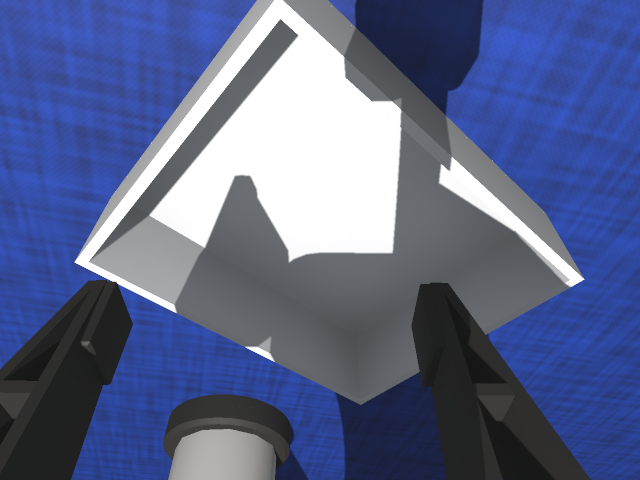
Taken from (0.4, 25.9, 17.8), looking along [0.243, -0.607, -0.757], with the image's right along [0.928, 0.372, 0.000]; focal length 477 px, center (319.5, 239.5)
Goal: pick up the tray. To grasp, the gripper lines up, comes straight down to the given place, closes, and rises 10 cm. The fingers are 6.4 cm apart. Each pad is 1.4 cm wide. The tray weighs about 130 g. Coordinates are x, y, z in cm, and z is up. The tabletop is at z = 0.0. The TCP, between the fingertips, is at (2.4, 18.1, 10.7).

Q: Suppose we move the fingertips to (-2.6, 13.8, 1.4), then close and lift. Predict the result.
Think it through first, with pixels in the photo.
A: Open fingertips: (55, 162) and (216, 163)
Their height above the table: 1.4 cm
Way in: clear.
The fingers overlap it by 3.0 cm from their tips.
Width at the pads: 1.6 cm
Once gripped, the pads press on it head-on.
Weight: about 130 g
Center of mass: (332, 224), 8.1 cm horizontally from the middle of where it's gripped
The pads can hold that.
Answer: It's held firmly, and lifts cleanly.

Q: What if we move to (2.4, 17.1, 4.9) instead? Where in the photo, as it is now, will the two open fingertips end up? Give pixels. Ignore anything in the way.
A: (177, 186) and (373, 188)

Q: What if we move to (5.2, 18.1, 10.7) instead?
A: (250, 333) and (521, 334)

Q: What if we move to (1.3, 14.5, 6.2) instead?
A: (121, 261) and (314, 262)

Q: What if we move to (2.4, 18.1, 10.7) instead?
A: (127, 303) and (416, 305)

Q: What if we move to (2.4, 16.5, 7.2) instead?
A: (155, 247) and (371, 248)

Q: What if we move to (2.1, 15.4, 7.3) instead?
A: (140, 271) and (347, 272)

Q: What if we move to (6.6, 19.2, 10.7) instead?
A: (321, 320) and (599, 321)
